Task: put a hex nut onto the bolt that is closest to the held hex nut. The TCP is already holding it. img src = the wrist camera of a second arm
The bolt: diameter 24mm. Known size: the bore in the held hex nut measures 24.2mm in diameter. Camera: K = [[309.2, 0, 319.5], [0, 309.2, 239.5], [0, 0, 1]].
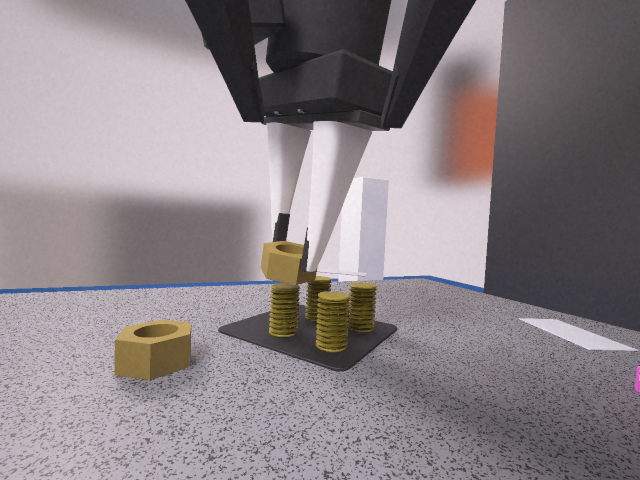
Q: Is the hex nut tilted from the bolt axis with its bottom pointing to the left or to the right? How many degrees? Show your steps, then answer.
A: Bottom at (287, 273)
20 mm back along its center line: (291, 249)
If it were straight, that would be at (288, 248)
The difference has a component of 2.7 px to the right
At about 1.3 px/mm, that's 2.7 / 1.3 = 2.1 mm
Its tail end leans asin(2.1 / 20) = 6° that way, so its bottom points to the left
Answer: left, 6°

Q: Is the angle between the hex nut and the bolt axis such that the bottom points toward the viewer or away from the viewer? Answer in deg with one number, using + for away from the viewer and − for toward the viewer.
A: 12

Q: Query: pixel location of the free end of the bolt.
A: (285, 285)

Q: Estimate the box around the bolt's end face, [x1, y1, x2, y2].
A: [271, 283, 299, 288]

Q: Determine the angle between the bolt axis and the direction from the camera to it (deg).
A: 79°

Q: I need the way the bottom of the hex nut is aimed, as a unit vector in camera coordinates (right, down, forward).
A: [-0.17, 0.96, 0.23]

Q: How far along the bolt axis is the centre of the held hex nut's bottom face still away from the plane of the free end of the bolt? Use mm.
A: 10.1 mm

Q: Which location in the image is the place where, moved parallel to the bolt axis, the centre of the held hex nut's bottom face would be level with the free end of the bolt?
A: (287, 286)

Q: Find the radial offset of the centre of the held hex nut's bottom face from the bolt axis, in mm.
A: 4.1 mm
